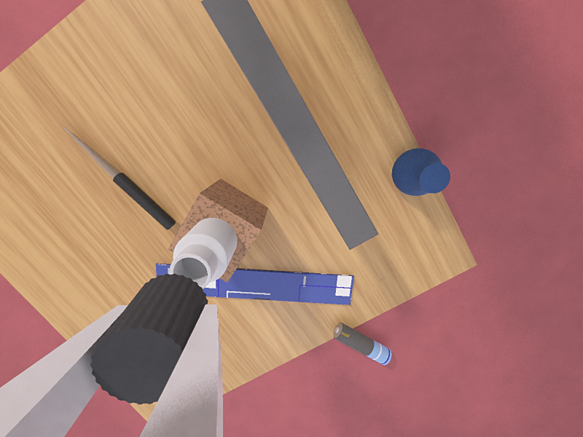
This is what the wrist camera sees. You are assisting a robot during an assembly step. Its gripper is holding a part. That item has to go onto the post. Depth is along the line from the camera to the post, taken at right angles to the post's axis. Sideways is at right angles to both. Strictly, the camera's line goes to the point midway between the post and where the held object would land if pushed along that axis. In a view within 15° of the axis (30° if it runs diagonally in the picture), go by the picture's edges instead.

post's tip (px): (190, 273)
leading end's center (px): (173, 304)
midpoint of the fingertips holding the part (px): (171, 318)
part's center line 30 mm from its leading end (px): (142, 363)
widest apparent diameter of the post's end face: 43 px
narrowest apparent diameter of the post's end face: 37 px
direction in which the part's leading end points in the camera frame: [-0.08, -0.28, 0.96]
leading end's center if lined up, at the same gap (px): (171, 299)
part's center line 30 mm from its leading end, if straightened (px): (133, 363)
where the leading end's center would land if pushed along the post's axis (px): (191, 277)
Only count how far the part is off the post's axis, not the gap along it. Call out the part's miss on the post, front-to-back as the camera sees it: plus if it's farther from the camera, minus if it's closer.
+1.5 mm
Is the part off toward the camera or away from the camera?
away from the camera
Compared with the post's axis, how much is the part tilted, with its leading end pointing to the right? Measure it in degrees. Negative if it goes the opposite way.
-4.2
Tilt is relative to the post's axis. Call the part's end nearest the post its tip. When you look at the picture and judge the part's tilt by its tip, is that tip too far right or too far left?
The tip is too far left.
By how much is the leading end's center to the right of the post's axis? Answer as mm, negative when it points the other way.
+1.5
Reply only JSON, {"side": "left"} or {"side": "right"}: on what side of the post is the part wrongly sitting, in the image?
{"side": "right"}
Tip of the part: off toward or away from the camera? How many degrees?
Away, 3.2°
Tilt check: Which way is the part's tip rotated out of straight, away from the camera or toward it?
The tip is rotated 3.2° away from the camera.
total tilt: 5.3°
